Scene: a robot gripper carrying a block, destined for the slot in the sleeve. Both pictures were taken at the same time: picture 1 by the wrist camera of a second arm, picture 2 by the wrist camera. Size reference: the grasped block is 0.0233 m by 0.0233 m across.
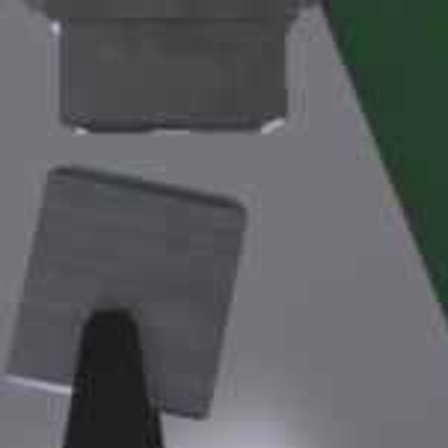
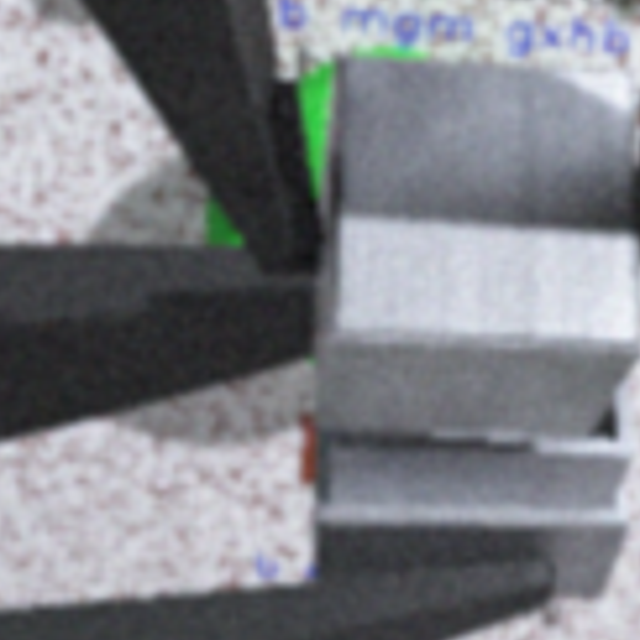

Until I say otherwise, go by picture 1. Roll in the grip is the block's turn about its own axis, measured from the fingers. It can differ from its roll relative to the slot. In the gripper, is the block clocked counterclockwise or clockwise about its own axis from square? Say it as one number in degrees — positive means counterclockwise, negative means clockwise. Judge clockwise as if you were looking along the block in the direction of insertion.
-2

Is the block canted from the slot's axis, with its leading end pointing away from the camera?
no

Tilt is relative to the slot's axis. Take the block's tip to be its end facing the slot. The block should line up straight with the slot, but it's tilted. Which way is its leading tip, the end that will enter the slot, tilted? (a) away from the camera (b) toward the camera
b

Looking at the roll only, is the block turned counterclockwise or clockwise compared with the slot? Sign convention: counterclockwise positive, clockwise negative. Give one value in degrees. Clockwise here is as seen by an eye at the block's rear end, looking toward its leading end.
0

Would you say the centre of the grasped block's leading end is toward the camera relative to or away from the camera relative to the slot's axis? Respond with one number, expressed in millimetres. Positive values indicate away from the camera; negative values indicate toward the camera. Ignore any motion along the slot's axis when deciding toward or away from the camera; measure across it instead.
-3

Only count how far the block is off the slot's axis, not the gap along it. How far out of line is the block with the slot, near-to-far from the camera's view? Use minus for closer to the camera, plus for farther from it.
-3 mm

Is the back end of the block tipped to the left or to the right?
left
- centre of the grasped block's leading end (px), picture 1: (151, 183)
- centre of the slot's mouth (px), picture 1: (173, 127)
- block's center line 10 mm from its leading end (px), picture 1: (135, 262)
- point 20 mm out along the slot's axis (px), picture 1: (175, 285)
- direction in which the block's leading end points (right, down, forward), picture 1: [0.20, -0.98, 0.08]
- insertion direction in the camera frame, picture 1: [-0.01, -0.99, 0.11]
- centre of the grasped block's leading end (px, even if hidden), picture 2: (451, 307)
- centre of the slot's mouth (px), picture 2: (481, 322)
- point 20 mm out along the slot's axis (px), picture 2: (504, 196)
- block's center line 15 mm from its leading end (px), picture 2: (472, 243)
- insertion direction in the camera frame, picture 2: [-0.10, 0.50, 0.86]
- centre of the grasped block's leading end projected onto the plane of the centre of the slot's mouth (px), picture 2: (444, 348)
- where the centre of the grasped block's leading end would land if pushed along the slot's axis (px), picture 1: (151, 126)

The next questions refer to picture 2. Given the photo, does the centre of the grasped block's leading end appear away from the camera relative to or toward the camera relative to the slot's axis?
toward

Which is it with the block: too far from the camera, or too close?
Too close to the camera, 3 mm.

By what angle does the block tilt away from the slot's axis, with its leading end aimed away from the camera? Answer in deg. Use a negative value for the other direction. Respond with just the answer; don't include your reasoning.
12

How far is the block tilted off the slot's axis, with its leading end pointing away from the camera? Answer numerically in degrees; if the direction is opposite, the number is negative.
12
